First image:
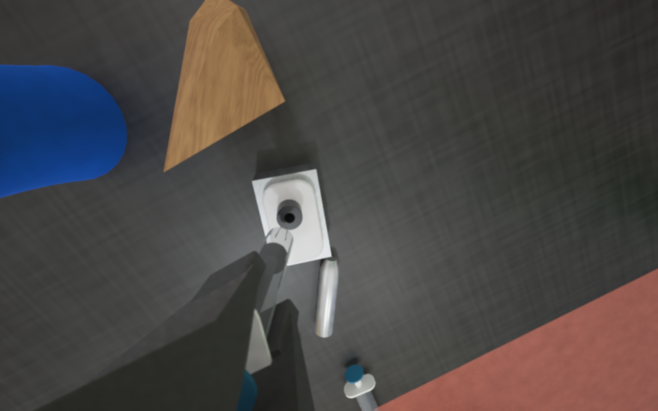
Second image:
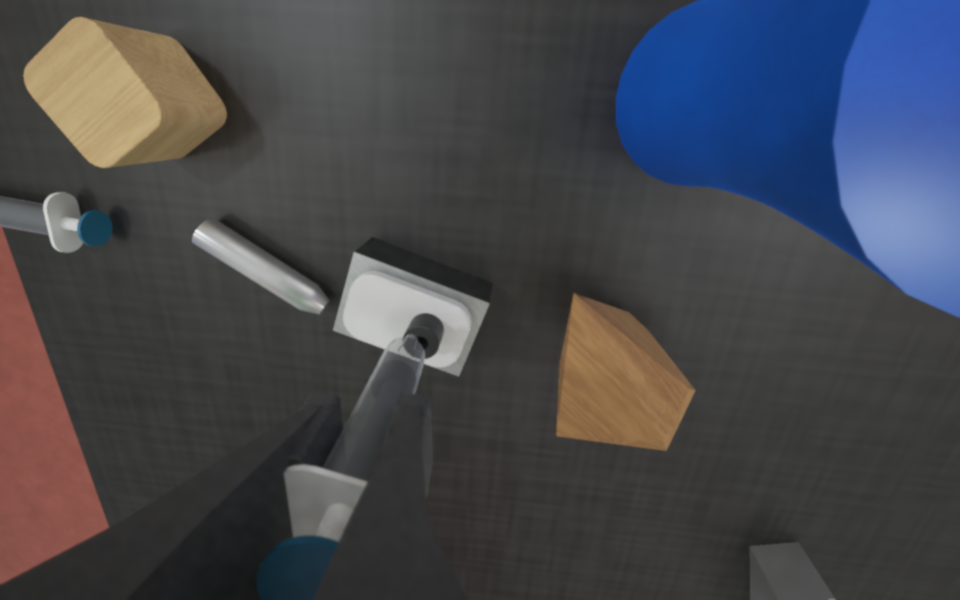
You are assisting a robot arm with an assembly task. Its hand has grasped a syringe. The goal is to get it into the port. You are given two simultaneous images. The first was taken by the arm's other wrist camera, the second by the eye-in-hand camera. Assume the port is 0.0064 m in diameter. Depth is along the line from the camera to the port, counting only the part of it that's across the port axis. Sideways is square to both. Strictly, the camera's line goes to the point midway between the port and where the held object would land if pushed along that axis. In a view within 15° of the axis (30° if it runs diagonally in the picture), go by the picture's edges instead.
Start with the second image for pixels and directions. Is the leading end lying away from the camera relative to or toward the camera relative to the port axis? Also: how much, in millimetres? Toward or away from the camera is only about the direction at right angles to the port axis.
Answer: 3.8 mm toward

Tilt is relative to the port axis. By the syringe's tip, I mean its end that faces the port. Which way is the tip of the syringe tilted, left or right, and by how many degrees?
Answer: Left, 2 degrees

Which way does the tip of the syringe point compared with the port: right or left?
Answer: Left

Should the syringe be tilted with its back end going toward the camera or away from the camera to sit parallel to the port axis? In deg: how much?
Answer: 8° away

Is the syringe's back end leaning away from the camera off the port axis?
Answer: No

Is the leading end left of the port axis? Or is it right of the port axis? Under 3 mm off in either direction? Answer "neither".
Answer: Left

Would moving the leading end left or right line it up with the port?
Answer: Right

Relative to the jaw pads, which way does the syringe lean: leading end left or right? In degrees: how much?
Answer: 0°
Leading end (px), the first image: (283, 229)
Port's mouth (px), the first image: (289, 218)
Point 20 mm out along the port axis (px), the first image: (290, 230)
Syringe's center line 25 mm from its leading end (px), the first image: (276, 247)
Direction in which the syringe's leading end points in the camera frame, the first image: [0.00, -0.28, 0.96]
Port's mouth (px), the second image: (420, 343)
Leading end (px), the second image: (411, 340)
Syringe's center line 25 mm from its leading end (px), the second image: (400, 367)
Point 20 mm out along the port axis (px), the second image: (409, 369)
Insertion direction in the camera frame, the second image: [0.08, -0.38, 0.92]
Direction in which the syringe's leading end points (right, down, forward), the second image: [0.00, -0.28, 0.96]
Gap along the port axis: 6.9 mm
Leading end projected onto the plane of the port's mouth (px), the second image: (415, 332)
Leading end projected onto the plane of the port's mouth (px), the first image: (283, 225)

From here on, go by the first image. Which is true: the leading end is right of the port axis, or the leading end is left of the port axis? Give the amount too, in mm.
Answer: 3.4 mm left

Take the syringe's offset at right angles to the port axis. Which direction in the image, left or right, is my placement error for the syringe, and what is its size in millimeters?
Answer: Left, 3.4 mm
